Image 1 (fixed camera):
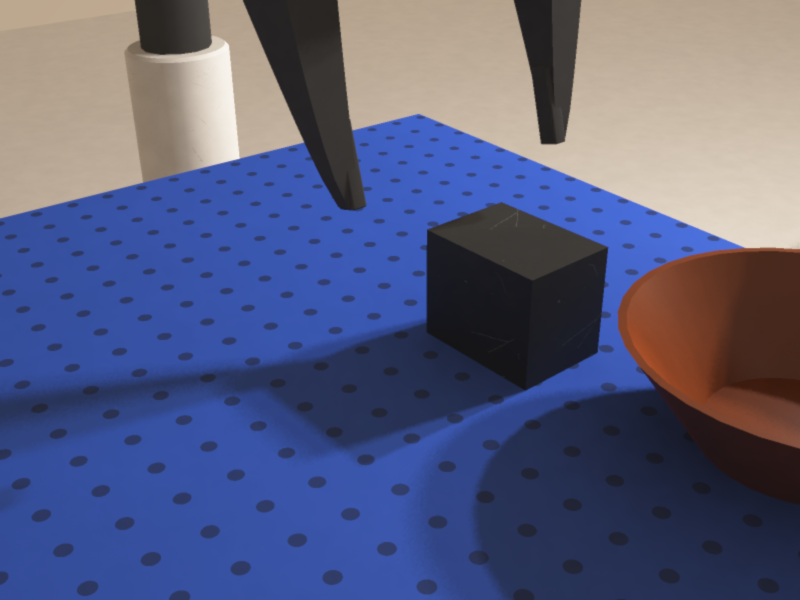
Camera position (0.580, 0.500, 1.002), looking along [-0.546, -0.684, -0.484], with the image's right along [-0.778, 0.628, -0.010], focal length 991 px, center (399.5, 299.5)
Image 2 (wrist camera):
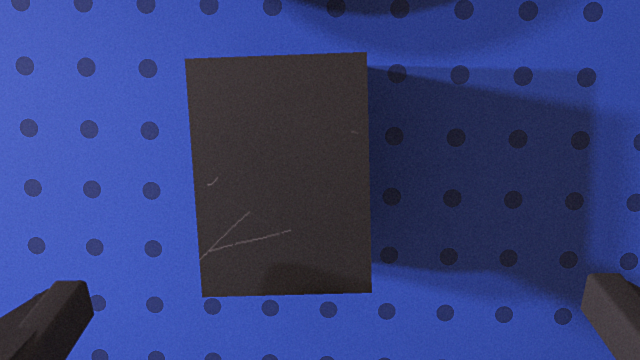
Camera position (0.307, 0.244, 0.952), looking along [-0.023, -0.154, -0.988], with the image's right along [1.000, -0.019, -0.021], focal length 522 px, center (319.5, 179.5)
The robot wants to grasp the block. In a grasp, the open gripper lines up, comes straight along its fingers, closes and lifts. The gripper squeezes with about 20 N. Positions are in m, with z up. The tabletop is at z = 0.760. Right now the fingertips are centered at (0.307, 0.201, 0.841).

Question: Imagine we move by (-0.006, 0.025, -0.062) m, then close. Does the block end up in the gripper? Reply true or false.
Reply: true

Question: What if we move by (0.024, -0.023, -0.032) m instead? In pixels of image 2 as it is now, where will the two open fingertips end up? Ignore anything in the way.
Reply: (228, 330) and (608, 326)

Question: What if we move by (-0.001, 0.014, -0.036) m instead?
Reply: (138, 203) and (520, 196)

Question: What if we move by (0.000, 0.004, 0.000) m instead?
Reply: (89, 280) and (583, 273)
